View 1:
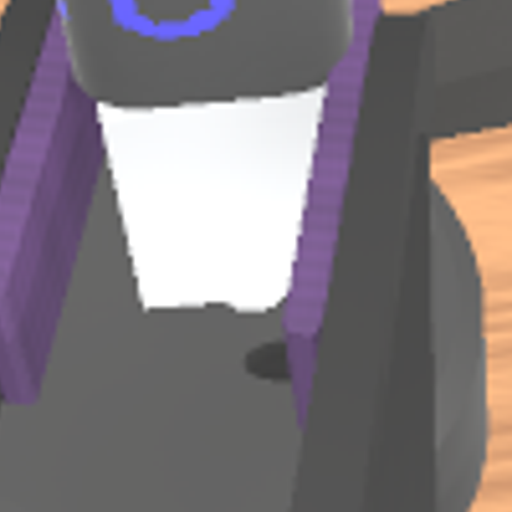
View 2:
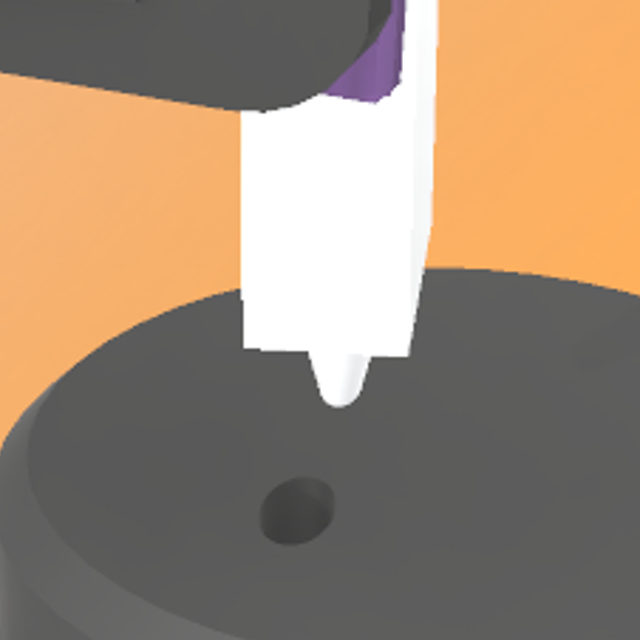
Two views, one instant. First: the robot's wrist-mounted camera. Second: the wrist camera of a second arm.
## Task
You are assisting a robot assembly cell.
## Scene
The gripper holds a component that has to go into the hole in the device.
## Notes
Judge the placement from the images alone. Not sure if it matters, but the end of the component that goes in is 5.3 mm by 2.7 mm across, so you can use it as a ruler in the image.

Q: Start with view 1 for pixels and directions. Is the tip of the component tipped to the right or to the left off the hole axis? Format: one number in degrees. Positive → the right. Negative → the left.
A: 0.1

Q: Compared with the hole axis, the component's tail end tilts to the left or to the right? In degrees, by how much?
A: Left, 0.1°

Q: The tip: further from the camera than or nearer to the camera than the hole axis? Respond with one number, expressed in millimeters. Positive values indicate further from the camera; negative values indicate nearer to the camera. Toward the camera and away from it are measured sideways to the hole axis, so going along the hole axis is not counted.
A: 1.6

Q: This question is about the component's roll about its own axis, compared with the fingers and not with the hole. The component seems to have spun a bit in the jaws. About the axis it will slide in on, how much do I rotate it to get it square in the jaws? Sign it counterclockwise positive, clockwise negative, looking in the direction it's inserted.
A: -13.1°

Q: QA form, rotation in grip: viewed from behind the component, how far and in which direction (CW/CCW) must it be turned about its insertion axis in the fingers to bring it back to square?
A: 13.1° CW

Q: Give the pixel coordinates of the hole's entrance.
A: [288, 360]

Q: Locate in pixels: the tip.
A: [255, 299]

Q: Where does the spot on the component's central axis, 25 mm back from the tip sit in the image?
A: [211, 40]

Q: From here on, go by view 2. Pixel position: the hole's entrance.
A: [297, 510]

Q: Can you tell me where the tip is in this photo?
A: [340, 388]

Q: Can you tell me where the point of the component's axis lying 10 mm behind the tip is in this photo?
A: [343, 158]

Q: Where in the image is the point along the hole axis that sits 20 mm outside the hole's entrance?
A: [298, 44]

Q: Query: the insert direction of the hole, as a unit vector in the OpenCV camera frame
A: [-0.02, 0.88, 0.47]

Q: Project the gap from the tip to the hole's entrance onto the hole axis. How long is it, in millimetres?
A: 4.9 mm

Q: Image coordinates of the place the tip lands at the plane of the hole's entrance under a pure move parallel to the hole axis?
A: [339, 494]

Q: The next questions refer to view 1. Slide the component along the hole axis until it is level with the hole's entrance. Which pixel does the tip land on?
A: [262, 342]

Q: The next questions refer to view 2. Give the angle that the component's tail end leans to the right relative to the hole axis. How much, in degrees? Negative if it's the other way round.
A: 0.0
